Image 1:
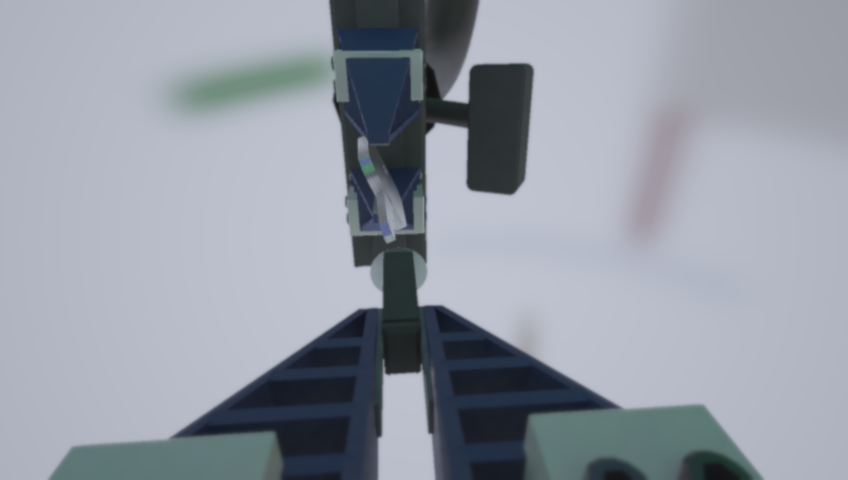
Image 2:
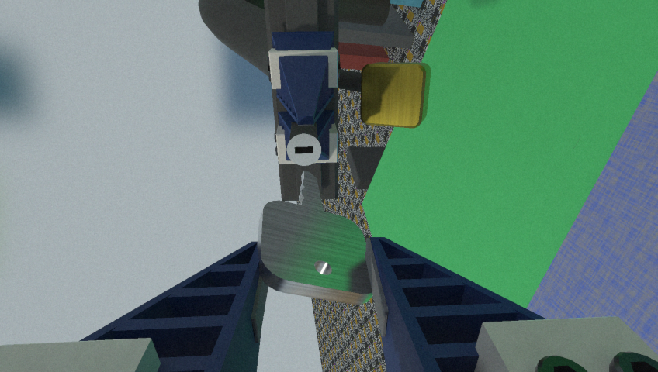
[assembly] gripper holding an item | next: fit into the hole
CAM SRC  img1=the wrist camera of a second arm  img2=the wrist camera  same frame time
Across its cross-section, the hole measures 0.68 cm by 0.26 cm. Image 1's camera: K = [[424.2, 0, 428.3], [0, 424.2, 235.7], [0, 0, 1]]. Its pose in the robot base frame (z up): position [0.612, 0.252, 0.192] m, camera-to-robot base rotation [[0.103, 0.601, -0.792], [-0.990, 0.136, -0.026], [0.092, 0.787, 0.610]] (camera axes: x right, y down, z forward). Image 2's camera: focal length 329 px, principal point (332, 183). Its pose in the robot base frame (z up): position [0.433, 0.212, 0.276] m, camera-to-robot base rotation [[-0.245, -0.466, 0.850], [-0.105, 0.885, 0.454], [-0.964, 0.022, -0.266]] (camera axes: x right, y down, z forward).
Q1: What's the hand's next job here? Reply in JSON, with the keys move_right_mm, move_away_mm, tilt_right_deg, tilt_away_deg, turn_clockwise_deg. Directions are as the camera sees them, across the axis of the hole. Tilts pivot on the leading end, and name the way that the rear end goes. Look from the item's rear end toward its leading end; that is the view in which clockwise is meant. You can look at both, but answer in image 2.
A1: {"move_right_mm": -0.3, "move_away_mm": -2.0, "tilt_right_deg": -4, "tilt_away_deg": -3, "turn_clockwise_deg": -23}
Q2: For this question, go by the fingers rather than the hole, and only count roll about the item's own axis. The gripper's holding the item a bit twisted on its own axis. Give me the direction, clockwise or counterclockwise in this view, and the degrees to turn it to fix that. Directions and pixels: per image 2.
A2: Counterclockwise, 23°
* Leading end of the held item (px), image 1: (389, 238)
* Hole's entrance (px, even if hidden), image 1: (398, 272)
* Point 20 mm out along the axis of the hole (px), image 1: (397, 231)
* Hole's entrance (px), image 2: (304, 150)
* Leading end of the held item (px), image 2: (305, 174)
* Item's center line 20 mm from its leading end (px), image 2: (310, 209)
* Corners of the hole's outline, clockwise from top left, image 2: (294, 147), (313, 146), (313, 153), (294, 153)
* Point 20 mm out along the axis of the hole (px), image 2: (304, 174)
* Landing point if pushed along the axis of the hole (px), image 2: (305, 155)
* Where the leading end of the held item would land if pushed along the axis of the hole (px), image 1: (389, 272)
